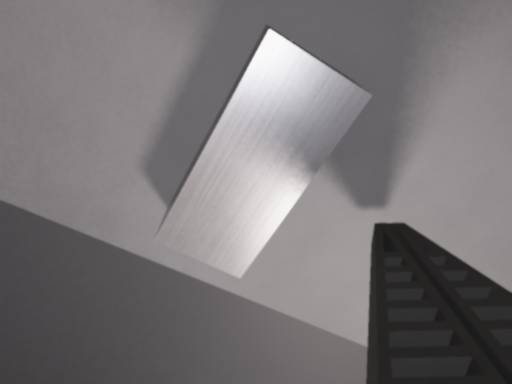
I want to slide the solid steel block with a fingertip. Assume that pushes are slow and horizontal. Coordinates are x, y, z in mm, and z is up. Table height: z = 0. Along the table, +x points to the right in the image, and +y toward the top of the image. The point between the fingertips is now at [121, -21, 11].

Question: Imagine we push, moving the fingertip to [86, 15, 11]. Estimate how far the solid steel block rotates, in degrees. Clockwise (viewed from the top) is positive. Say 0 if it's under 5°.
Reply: -27
